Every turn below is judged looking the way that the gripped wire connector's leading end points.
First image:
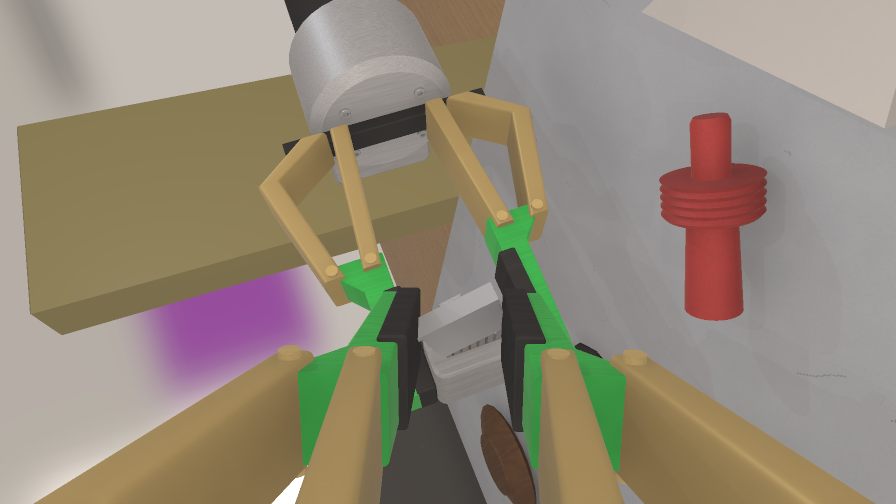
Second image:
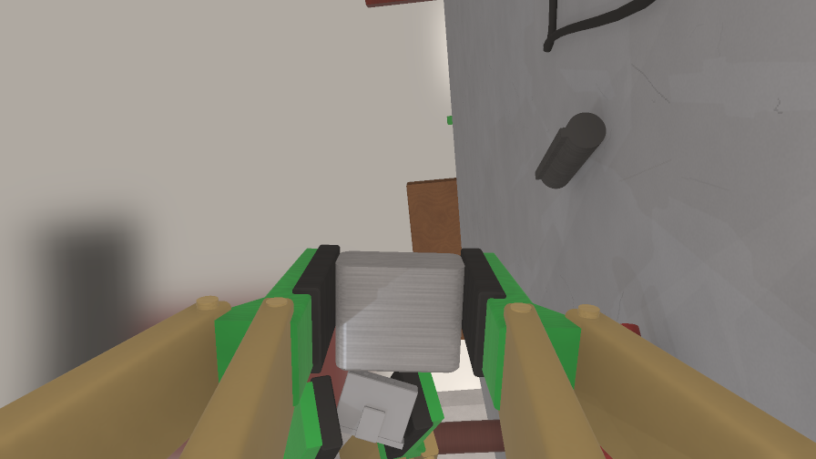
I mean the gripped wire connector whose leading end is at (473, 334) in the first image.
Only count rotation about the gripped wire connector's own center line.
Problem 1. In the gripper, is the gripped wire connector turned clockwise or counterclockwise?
Counterclockwise

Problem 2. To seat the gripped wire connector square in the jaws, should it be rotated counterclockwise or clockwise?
Clockwise
